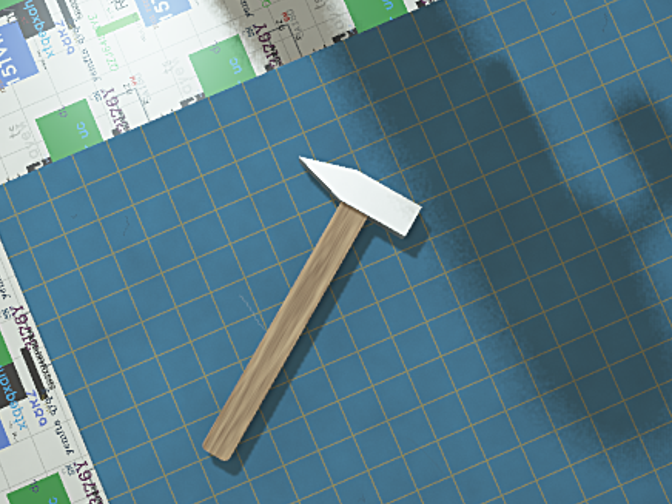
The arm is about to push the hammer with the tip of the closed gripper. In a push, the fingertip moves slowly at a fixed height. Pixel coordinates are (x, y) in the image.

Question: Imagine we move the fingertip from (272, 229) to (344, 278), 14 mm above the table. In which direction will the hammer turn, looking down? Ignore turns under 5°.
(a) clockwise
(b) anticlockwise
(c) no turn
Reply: b

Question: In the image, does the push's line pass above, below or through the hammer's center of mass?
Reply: Below it
